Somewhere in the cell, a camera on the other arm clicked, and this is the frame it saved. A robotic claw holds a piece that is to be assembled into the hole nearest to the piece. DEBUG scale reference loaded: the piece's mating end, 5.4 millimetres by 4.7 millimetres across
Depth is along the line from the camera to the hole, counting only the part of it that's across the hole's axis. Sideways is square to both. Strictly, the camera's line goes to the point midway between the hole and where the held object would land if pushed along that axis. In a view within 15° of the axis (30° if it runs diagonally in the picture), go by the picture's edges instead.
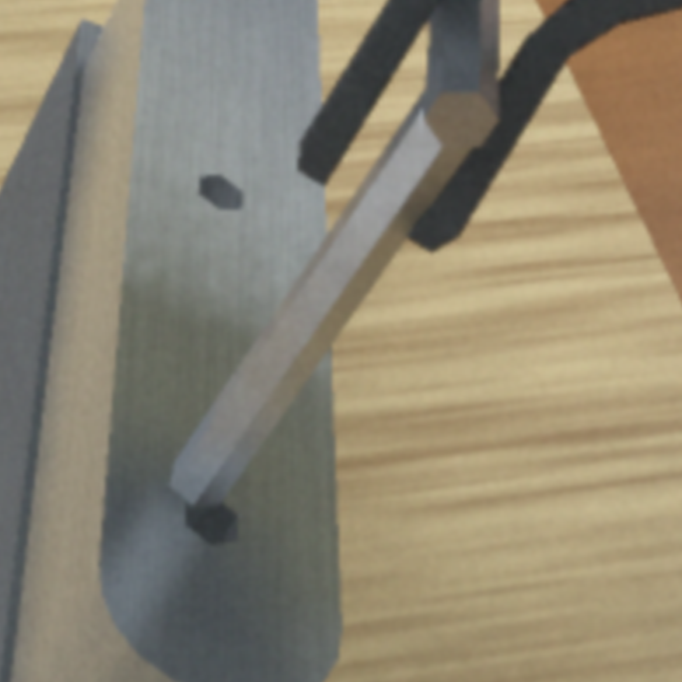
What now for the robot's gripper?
Twist the piece 6° counterclockwise, as seen from its rear end. Shift the piece 2.9 mm right and 1.7 mm toward the camera. Then slide it straight in.
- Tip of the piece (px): (195, 485)
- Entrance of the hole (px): (212, 520)
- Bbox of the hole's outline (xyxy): [185, 495, 238, 545]
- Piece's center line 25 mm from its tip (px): (323, 298)
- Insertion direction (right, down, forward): [-0.44, 0.69, 0.58]
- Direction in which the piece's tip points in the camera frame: [-0.46, 0.67, 0.59]
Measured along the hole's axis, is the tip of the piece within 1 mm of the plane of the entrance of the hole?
Yes
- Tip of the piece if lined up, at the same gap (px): (215, 515)
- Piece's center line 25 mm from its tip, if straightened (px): (319, 293)
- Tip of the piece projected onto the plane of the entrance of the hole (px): (192, 489)
